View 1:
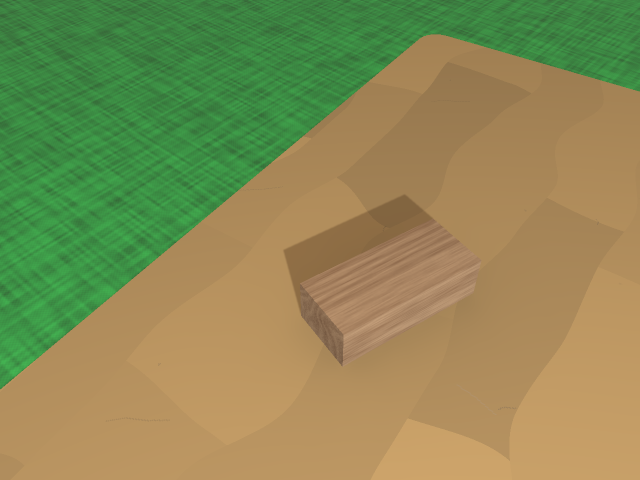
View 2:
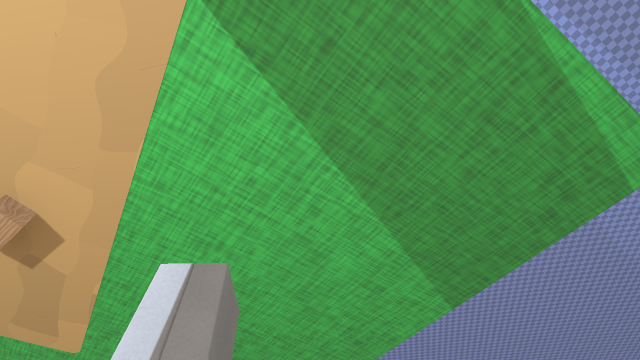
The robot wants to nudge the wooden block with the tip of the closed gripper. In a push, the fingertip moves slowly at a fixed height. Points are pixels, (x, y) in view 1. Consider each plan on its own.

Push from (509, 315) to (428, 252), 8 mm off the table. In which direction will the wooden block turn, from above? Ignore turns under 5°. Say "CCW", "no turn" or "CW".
CCW

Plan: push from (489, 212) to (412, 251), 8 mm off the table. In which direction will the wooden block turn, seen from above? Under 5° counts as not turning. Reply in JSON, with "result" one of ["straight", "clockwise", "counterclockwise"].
{"result": "counterclockwise"}

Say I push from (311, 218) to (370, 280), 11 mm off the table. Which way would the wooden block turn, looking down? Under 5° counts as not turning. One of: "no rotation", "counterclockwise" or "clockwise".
counterclockwise

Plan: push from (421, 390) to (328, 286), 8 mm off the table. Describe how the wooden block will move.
It slides, and turns clockwise by about 60° (seen from above).

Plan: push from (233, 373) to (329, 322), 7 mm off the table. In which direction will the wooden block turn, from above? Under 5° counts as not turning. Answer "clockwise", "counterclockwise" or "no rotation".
no rotation

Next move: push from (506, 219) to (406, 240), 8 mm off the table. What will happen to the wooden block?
It slides, and turns counterclockwise by about 25° (seen from above).
